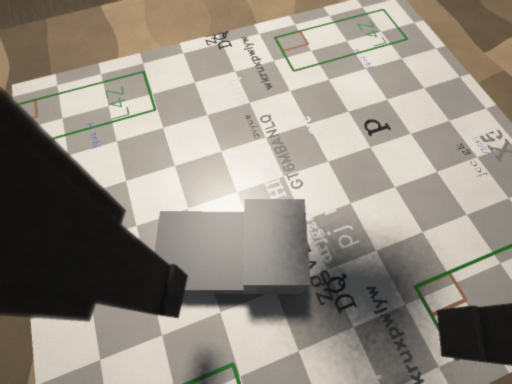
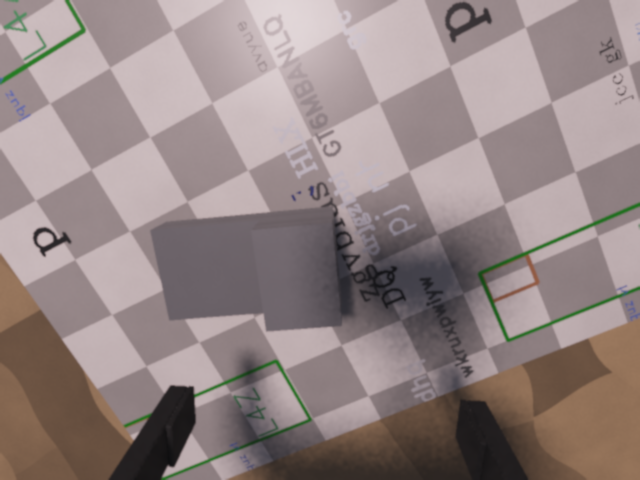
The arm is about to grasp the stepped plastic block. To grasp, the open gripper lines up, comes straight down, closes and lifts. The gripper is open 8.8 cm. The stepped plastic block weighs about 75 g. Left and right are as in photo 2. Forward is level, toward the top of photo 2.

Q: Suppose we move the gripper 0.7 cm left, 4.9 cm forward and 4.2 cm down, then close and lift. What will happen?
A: It's held firmly, and lifts cleanly.

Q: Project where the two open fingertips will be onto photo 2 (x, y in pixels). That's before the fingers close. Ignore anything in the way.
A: [203, 234] and [420, 243]

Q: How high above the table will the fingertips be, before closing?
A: 2.7 cm
